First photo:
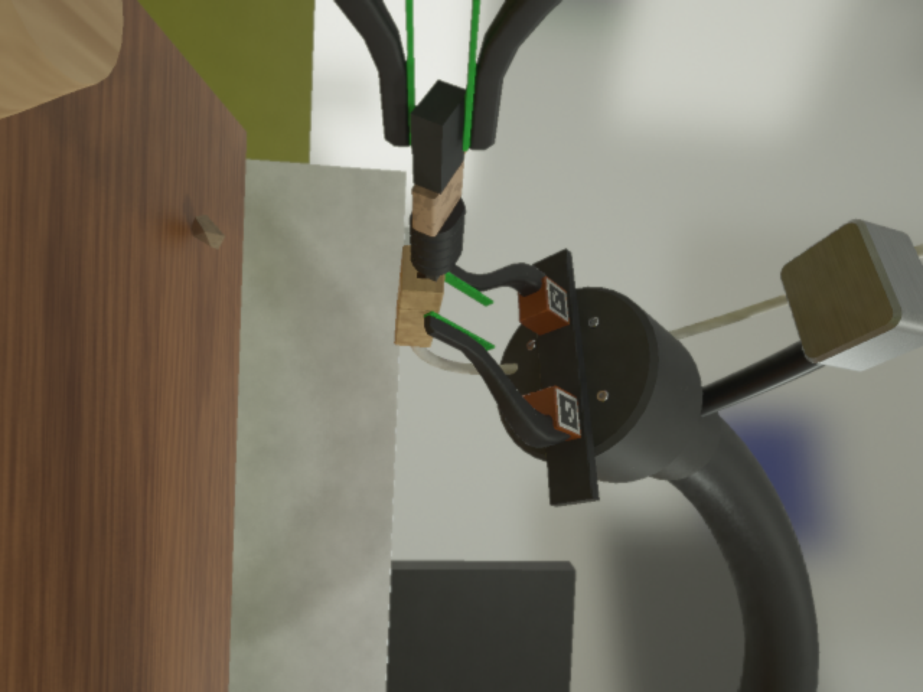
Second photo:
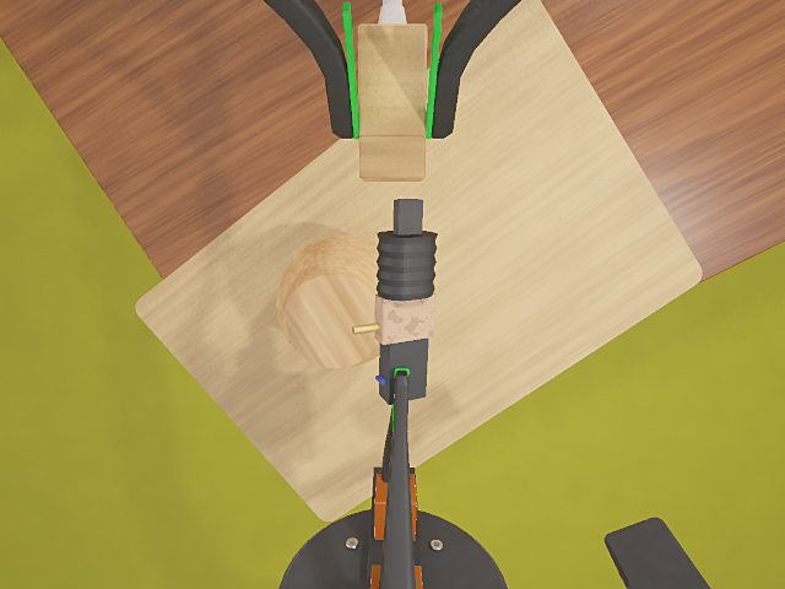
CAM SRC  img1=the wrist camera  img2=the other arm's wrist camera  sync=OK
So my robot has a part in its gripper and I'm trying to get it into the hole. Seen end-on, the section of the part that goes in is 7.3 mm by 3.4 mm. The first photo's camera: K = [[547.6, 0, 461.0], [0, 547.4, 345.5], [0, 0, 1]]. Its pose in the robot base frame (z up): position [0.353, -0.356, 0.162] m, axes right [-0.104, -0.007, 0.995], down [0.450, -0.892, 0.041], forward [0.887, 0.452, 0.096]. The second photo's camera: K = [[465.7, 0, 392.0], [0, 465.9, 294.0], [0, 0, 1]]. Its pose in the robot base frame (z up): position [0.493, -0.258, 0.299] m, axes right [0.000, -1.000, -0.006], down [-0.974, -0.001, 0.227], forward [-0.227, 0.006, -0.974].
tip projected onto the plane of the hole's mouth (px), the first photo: (434, 281)
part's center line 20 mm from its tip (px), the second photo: (406, 271)
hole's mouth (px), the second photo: (392, 179)
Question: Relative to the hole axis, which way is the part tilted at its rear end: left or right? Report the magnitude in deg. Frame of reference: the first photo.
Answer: 6° left
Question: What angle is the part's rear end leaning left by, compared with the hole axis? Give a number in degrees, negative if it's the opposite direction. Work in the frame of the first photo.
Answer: 6
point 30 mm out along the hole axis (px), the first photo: (434, 203)
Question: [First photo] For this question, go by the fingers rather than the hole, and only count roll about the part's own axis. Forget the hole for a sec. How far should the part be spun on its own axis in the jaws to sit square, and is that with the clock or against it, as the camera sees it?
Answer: 26 degrees against the clock
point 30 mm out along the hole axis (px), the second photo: (392, 287)
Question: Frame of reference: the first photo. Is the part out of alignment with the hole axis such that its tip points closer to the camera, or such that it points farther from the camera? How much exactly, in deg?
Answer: 1° closer
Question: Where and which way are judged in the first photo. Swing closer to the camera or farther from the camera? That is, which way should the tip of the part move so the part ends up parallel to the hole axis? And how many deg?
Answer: 1° farther
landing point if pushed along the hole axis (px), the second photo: (408, 179)
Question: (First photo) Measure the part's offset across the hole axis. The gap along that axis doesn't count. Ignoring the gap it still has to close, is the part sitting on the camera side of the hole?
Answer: Yes
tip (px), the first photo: (436, 271)
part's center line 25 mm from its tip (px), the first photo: (437, 214)
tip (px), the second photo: (408, 199)
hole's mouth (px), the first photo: (423, 268)
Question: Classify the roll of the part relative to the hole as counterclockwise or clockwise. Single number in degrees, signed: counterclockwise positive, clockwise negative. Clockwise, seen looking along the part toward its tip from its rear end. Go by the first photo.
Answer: -26
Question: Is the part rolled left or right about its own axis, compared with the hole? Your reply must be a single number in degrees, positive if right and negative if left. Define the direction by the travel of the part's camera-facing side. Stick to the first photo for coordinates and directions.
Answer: -26
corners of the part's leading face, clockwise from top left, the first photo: (436, 260), (447, 264), (436, 282), (425, 278)
